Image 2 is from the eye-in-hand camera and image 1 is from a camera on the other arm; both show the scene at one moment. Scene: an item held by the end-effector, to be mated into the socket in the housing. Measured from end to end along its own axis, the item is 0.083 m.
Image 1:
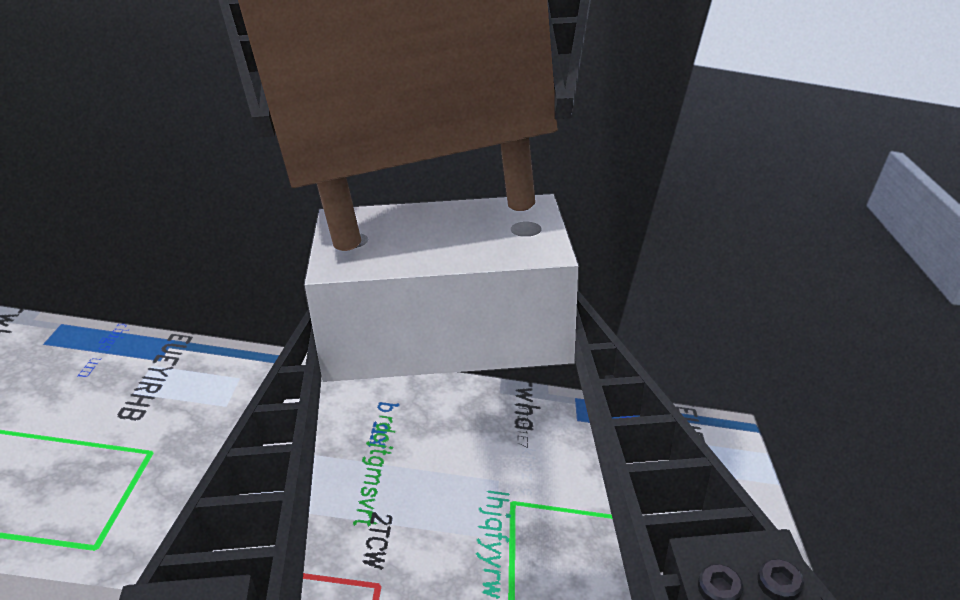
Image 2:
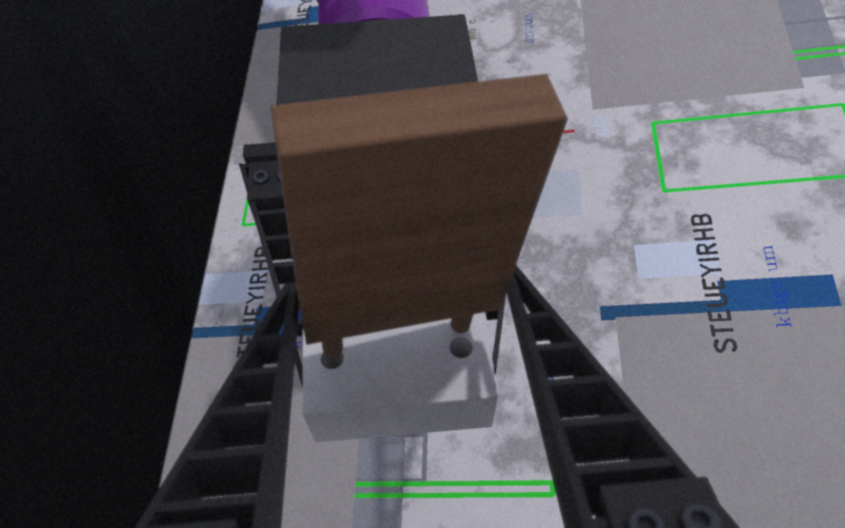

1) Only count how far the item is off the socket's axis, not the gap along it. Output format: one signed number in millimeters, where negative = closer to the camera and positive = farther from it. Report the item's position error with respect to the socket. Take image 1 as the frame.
-2.9

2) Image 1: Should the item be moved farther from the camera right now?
Yes

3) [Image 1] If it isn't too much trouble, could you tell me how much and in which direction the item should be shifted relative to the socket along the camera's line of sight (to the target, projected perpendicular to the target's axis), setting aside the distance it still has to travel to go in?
2.9 mm away from the camera

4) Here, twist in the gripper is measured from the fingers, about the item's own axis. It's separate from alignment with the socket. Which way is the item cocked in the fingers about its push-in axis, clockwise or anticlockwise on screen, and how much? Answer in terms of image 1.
anticlockwise, 9°

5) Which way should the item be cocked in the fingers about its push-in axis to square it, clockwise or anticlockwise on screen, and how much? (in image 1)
clockwise, 9°

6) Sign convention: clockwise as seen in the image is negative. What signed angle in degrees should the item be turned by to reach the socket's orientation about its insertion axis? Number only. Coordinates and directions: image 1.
-9

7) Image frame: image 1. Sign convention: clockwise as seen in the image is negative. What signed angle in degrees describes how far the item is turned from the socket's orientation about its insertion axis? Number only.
9

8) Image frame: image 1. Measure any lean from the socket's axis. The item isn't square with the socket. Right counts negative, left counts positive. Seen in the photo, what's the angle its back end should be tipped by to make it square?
-5°

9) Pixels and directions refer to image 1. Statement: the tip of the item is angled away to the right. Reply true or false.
true

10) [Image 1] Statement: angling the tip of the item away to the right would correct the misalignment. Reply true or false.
false
